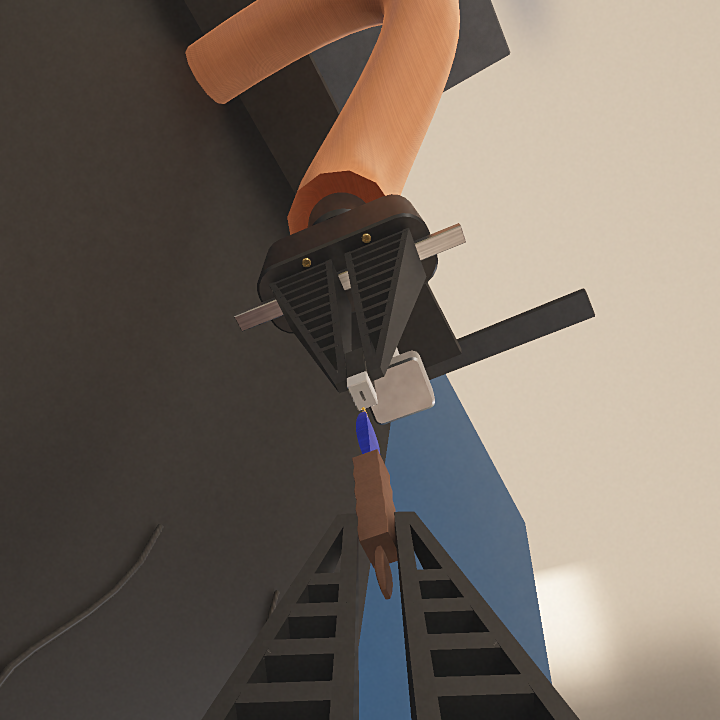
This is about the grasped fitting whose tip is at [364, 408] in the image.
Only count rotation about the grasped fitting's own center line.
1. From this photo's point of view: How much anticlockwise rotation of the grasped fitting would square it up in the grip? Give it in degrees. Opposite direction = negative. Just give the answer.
-19.0
